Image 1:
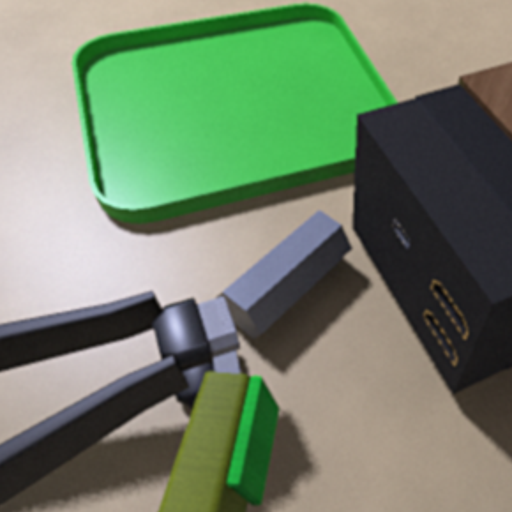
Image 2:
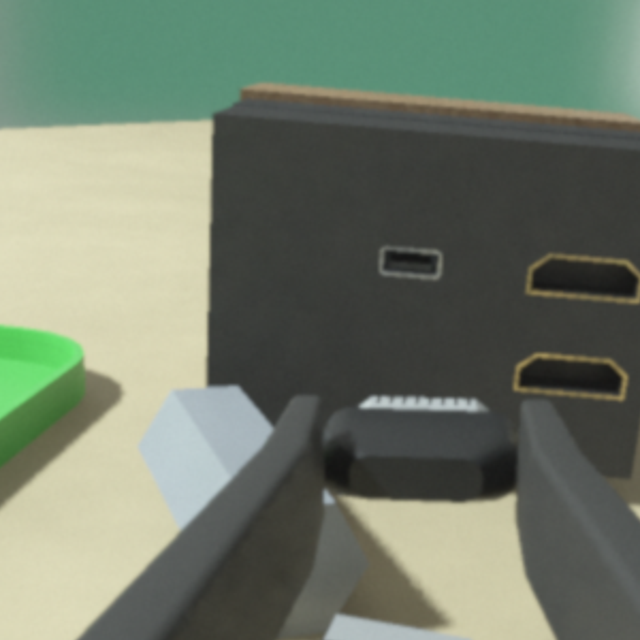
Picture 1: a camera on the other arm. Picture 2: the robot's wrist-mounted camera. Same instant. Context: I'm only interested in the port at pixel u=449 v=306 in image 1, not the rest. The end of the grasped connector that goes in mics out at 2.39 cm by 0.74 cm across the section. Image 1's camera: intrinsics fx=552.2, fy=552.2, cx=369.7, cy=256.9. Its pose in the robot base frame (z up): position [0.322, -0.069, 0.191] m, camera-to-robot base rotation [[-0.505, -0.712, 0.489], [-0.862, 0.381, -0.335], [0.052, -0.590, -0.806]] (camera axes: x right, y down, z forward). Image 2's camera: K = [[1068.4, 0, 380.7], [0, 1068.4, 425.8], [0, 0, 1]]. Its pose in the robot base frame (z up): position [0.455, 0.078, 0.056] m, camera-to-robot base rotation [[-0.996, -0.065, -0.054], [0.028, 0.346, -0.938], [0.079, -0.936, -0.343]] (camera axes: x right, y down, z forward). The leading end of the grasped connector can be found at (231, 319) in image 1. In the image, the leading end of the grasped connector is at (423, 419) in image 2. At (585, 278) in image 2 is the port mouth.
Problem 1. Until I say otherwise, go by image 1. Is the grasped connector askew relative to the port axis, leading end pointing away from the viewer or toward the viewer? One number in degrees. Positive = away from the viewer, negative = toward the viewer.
1.2
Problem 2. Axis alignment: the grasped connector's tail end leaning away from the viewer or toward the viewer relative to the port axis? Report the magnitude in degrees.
1.2 degrees toward
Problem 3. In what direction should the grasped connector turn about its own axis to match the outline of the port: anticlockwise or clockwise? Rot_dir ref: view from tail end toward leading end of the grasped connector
Clockwise
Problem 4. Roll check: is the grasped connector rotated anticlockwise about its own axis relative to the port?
Yes
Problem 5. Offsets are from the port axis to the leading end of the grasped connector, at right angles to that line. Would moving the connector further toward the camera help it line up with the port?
Yes
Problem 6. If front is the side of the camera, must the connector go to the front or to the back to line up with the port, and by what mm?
To the front, 25.6 mm.
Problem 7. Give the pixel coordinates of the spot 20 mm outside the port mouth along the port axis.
(404, 325)
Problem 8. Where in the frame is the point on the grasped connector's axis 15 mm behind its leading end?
(193, 331)
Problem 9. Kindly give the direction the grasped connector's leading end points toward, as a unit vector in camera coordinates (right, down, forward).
[0.91, -0.28, 0.32]
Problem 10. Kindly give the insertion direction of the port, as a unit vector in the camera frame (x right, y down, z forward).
[0.89, -0.33, 0.30]
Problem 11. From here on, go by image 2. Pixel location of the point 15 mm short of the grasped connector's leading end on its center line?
(419, 448)
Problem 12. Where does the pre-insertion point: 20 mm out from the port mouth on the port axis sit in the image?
(599, 298)
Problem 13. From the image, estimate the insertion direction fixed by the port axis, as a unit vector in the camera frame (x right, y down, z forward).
[0.04, -0.34, 0.94]
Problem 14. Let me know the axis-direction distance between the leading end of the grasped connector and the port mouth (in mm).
77.5
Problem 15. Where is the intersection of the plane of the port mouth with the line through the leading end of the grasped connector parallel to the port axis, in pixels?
(424, 307)
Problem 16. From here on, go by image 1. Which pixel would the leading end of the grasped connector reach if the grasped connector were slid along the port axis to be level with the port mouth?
(403, 254)
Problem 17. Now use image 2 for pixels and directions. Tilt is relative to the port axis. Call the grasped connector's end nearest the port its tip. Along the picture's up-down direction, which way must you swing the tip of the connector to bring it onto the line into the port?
Upward
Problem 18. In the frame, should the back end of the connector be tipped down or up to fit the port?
down
